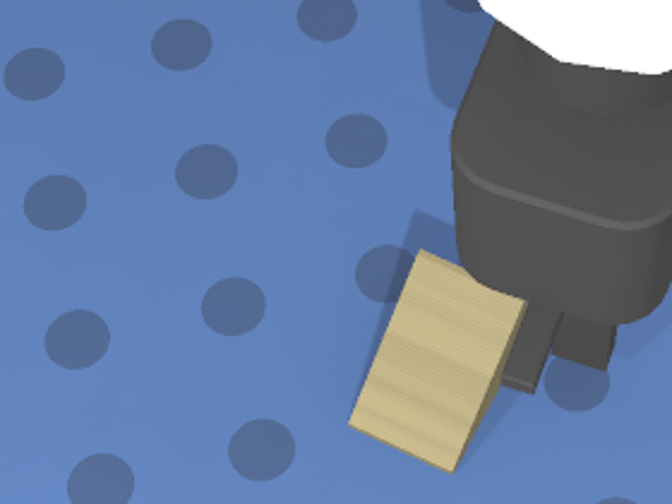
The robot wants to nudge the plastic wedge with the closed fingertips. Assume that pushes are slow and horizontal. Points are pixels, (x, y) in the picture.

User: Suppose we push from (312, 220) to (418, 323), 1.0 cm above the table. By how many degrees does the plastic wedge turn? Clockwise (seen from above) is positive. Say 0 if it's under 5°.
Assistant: 0
